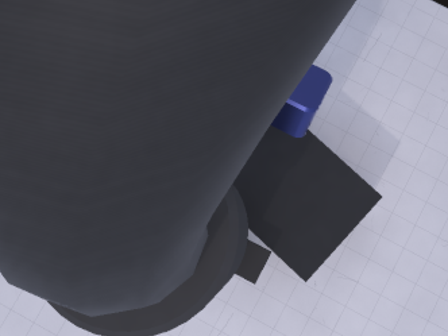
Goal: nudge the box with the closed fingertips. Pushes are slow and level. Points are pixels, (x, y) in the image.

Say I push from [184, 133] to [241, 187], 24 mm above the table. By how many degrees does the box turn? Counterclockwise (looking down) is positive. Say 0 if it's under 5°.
20
